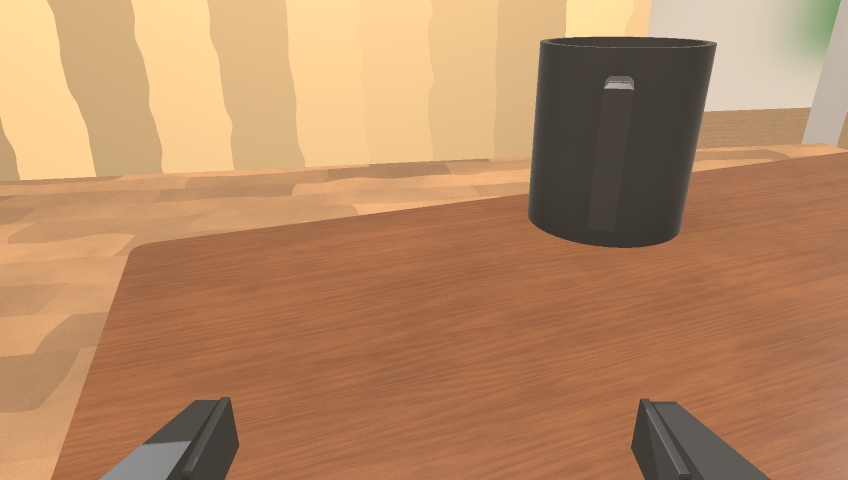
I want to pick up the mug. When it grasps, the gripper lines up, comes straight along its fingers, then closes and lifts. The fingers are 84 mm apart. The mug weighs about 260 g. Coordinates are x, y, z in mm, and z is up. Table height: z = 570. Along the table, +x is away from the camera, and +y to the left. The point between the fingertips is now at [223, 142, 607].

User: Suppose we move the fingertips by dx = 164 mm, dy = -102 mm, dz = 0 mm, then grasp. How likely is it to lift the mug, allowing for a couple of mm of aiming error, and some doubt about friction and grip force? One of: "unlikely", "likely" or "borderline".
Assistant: likely

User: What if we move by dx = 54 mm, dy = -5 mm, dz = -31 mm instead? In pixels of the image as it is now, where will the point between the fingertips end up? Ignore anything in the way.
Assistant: [445, 377]

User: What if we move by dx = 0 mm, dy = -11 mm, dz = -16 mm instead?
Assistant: [481, 476]

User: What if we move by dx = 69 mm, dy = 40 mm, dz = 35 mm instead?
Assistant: [298, 170]

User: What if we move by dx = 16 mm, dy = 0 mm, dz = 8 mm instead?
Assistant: [432, 345]
